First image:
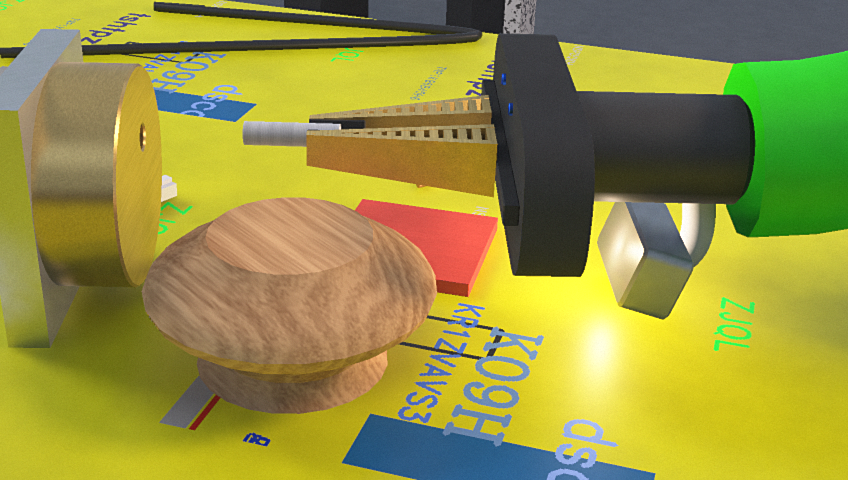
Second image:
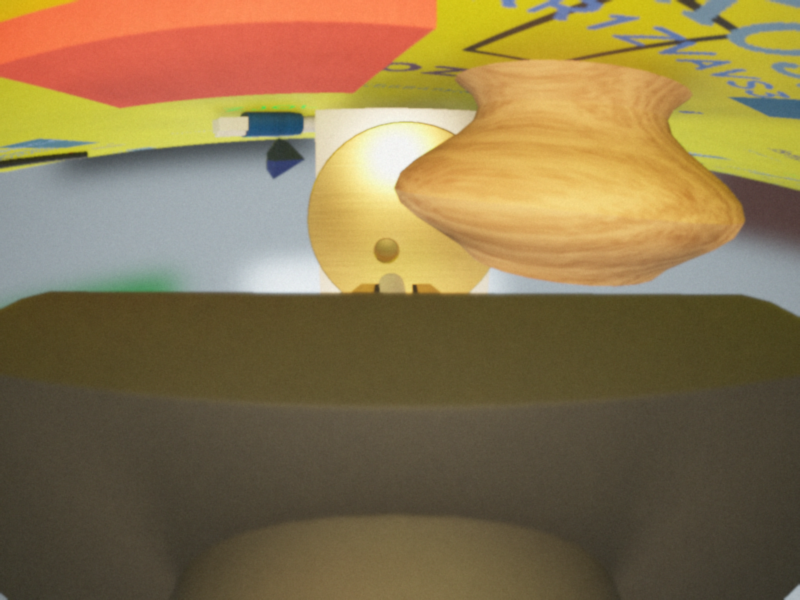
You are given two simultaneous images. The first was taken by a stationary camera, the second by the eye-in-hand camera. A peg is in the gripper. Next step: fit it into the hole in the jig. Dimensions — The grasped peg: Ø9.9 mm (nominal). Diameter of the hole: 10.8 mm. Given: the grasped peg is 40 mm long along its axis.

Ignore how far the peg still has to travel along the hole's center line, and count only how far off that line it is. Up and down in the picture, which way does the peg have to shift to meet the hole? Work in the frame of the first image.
Down
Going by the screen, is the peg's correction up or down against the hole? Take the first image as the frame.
The correction is down on the screen.
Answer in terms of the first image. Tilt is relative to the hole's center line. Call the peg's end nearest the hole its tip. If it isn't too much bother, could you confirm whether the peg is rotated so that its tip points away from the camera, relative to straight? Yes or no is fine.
Yes
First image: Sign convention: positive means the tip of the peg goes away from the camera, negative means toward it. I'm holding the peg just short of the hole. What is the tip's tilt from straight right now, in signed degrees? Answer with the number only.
3
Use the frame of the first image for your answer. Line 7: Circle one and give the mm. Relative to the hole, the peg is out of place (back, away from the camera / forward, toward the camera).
Forward, toward the camera, 4.0 mm
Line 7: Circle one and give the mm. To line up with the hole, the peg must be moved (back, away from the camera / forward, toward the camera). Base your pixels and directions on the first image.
Back, away from the camera, 4.0 mm
